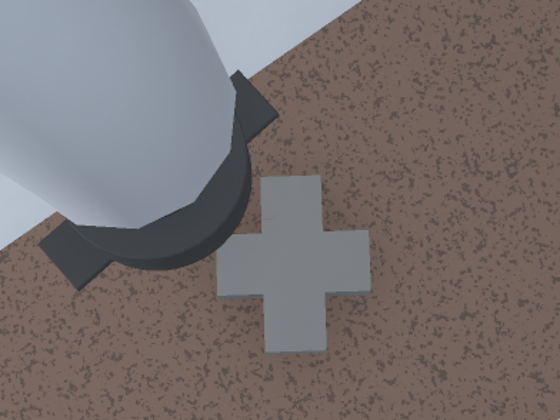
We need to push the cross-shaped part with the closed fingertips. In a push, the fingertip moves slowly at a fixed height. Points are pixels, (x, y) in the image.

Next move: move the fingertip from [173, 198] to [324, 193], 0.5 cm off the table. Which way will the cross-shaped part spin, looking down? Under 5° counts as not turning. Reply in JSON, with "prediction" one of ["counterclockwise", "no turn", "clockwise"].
{"prediction": "clockwise"}
